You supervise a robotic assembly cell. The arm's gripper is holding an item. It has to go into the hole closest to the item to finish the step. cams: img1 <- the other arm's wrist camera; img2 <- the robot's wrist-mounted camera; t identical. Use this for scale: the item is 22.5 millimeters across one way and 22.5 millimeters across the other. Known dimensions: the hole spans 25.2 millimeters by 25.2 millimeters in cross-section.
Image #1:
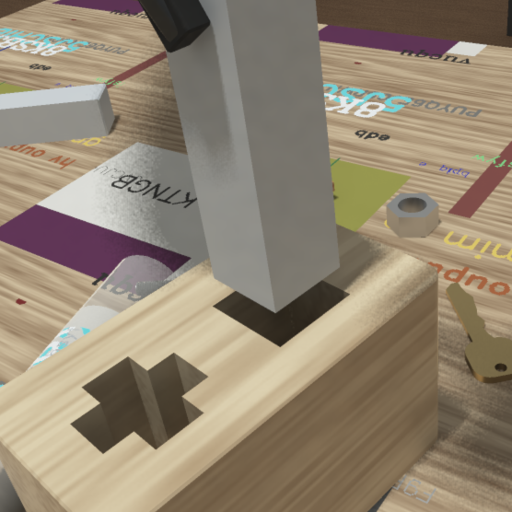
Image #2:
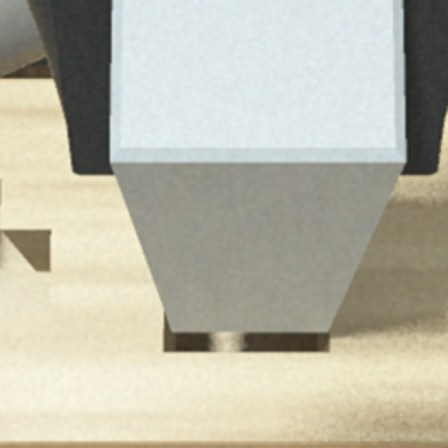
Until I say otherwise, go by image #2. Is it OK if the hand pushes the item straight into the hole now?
Yes. It's lined up and straight, so push it straight in.
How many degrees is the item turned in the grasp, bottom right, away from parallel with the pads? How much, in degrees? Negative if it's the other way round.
0
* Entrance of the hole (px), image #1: (281, 300)
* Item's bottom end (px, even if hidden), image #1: (277, 275)
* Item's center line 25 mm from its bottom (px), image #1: (264, 190)
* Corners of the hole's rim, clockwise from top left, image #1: (212, 306), (281, 259), (350, 294), (280, 347)
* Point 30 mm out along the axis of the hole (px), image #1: (266, 200)
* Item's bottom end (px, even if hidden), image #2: (249, 257)
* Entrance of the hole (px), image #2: (246, 271)
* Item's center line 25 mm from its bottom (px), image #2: (251, 218)
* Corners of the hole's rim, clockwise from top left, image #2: (164, 190), (328, 190), (330, 352), (163, 352)
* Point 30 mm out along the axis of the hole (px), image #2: (247, 227)
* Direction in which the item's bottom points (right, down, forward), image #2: [0.00, 0.16, 0.99]
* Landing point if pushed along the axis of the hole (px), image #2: (249, 266)
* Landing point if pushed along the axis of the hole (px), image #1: (280, 298)
